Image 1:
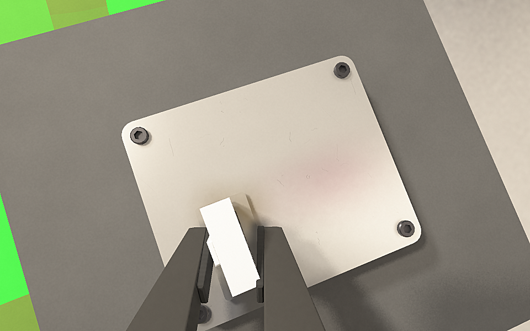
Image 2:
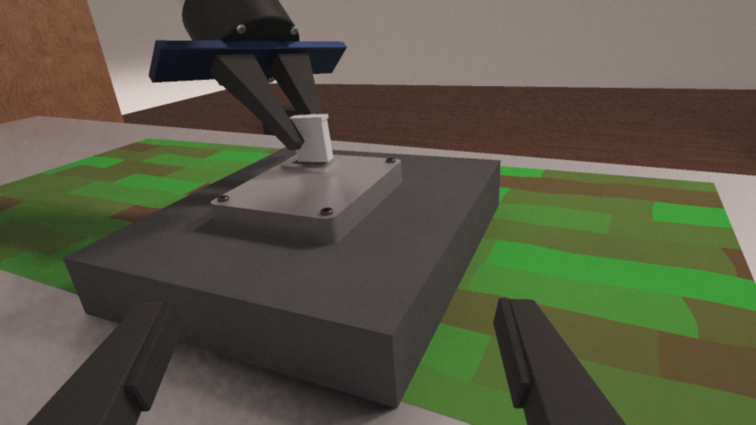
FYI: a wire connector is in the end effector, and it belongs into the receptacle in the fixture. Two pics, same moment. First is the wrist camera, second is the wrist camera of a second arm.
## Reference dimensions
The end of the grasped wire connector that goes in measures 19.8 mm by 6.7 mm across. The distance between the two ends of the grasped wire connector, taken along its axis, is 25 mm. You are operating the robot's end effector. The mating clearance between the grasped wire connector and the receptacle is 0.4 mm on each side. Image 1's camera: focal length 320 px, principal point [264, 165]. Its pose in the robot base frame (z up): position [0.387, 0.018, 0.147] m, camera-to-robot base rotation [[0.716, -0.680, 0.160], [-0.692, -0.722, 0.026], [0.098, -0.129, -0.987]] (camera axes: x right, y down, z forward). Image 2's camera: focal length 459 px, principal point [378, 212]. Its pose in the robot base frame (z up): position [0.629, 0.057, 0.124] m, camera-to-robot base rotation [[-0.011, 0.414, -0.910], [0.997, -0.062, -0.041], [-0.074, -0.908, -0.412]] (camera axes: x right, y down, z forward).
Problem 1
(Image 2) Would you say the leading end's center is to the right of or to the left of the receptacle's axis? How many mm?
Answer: Right, 3.6 mm

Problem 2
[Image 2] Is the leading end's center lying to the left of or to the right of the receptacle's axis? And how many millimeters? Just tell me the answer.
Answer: Right, 3.6 mm

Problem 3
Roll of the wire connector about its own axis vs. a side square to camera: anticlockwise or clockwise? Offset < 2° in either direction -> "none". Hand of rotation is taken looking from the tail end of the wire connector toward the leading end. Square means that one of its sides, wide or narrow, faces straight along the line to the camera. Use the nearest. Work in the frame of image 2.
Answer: Clockwise

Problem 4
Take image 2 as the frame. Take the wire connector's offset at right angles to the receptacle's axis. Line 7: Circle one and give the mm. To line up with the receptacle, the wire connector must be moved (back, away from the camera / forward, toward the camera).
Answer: Back, away from the camera, 2.4 mm

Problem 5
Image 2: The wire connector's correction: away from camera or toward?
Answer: Away from the camera.

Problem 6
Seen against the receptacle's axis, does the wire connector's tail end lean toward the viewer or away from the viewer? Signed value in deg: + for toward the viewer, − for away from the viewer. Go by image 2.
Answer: -2

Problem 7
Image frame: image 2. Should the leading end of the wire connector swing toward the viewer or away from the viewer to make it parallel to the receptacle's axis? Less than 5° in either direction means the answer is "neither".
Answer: neither

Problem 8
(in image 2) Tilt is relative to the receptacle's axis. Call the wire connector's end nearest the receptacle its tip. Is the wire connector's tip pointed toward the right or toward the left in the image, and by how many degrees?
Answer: Toward the right, 2°

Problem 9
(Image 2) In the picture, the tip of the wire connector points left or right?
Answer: right

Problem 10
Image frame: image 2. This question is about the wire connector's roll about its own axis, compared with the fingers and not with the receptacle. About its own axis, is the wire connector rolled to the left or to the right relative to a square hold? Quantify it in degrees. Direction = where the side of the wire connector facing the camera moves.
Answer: Right, 20°

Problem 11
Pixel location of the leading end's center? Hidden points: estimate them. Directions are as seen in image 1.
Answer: [230, 232]

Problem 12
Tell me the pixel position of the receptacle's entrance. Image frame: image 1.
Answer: [235, 245]

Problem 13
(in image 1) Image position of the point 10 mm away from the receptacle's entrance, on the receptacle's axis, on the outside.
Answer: [235, 249]

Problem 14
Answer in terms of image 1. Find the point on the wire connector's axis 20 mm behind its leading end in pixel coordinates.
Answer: [230, 243]

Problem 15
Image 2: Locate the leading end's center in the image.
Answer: [315, 160]

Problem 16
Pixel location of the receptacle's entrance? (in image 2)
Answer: [309, 162]

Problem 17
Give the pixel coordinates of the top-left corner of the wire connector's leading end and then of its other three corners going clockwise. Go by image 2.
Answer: [297, 161], [303, 158], [333, 158], [327, 161]

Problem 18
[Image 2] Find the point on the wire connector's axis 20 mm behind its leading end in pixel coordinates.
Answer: [309, 125]

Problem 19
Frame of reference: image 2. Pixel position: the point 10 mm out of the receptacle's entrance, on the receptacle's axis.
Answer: [307, 145]

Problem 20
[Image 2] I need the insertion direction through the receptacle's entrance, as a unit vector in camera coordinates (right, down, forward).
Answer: [0.07, 0.91, 0.41]

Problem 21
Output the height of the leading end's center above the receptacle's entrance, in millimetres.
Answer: 1.7 mm

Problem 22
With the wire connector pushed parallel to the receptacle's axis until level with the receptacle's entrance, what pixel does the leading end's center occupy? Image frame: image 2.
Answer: [316, 162]

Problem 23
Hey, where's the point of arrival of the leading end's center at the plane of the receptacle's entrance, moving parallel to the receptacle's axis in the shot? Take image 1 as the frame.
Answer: [230, 231]
